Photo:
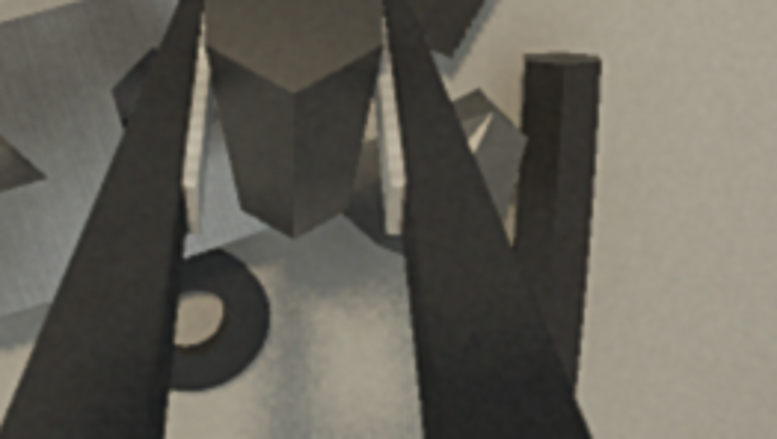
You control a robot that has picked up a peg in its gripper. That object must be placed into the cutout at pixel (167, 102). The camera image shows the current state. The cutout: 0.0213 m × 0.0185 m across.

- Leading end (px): [294, 181]
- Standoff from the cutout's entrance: 25.0 mm
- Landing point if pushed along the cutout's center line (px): [249, 147]
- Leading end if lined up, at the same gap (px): [203, 131]
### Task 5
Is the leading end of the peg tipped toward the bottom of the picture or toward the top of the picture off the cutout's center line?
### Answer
Down
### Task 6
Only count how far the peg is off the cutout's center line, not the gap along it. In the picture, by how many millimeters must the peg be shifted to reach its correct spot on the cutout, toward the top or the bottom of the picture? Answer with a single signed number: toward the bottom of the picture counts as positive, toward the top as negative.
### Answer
-9.6 mm
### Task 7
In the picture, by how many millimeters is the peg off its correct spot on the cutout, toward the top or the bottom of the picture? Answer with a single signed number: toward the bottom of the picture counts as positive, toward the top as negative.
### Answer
+9.6 mm
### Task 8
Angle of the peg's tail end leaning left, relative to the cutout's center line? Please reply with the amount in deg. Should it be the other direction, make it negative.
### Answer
17
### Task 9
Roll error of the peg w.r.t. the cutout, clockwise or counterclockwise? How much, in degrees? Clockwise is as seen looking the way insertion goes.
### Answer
20° clockwise
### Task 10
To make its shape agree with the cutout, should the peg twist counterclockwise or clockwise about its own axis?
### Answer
Counterclockwise
